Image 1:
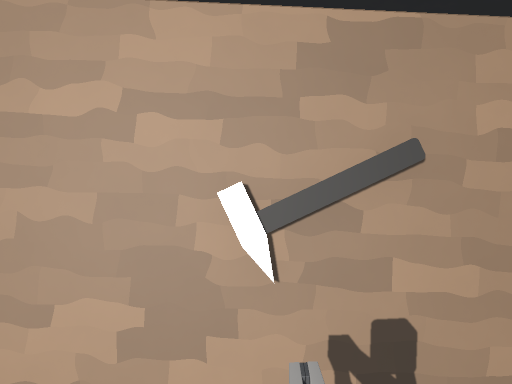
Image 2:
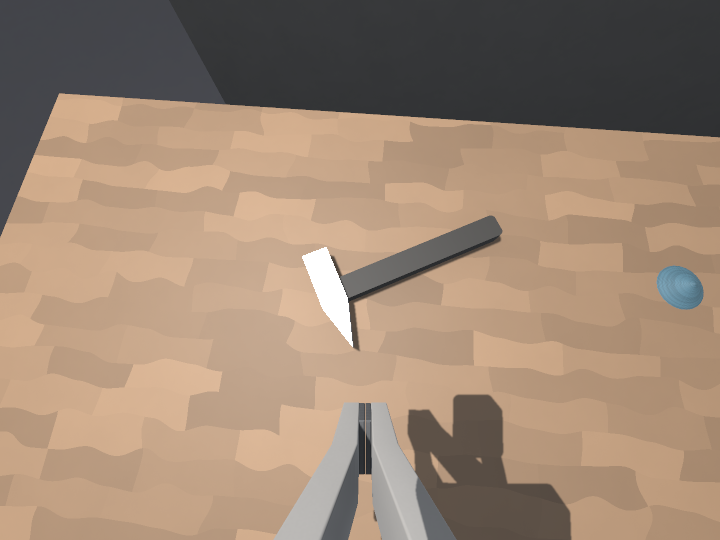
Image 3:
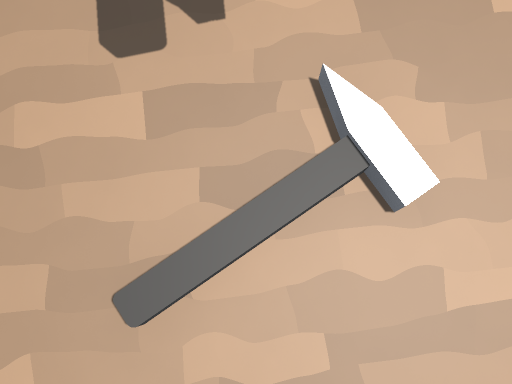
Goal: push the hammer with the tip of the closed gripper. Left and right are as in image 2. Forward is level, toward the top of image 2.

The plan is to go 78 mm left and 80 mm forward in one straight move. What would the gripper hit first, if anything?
Nothing
